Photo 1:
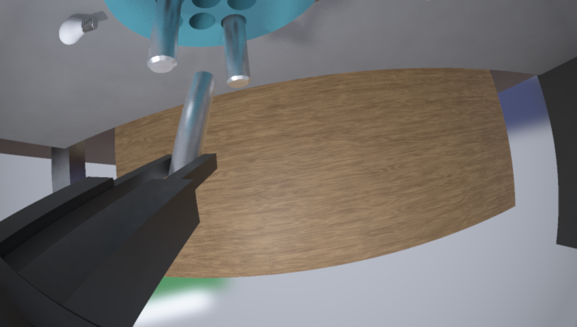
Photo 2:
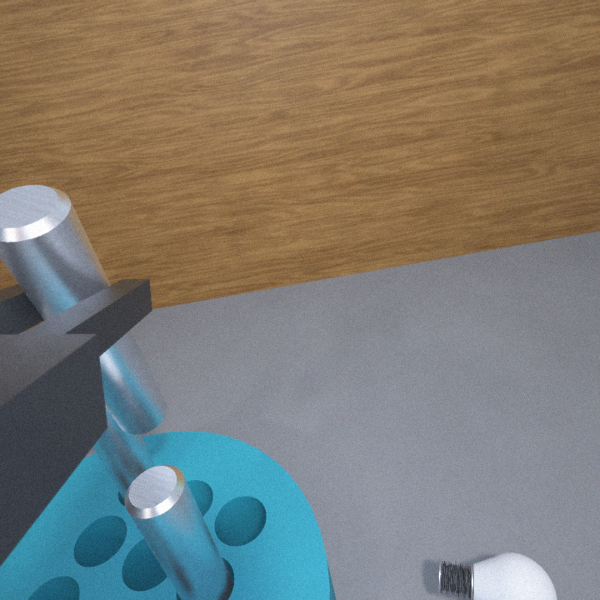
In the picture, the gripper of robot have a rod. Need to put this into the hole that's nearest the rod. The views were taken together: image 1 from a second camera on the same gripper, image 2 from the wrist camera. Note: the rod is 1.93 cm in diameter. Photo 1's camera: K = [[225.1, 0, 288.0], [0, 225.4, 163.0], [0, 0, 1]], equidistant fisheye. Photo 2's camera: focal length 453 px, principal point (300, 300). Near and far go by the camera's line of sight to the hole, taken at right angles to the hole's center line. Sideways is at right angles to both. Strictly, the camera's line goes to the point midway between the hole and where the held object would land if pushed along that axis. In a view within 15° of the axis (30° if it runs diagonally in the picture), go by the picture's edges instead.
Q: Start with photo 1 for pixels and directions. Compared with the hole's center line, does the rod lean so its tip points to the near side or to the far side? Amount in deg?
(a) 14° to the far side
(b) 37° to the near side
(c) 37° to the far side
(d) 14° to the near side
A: a
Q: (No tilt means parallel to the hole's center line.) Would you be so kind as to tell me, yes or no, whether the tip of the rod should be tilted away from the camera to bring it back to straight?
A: No
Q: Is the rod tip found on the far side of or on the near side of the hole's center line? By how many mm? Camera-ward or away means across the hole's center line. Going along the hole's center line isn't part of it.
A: Far side, 0.4 mm
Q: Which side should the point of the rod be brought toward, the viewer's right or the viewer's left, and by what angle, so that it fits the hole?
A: The viewer's left, 13°
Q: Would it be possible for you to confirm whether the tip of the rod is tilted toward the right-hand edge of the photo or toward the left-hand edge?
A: It is tilted toward the right-hand edge.
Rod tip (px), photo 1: (204, 78)
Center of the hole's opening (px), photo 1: (202, 21)
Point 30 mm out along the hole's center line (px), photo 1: (201, 48)
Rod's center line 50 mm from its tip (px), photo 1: (191, 136)
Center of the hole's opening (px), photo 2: (188, 502)
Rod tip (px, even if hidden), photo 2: (143, 413)
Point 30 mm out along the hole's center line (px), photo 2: (168, 460)
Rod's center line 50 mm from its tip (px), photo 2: (101, 342)
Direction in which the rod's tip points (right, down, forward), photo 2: [-0.01, 0.64, 0.77]
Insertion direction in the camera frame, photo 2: [0.15, 0.83, 0.54]
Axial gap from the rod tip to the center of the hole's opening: 58.3 mm
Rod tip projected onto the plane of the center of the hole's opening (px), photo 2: (185, 500)
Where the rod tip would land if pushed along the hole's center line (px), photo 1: (204, 21)
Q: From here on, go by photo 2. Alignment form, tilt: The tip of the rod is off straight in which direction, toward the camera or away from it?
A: The tip is off straight by 19° away from the camera.
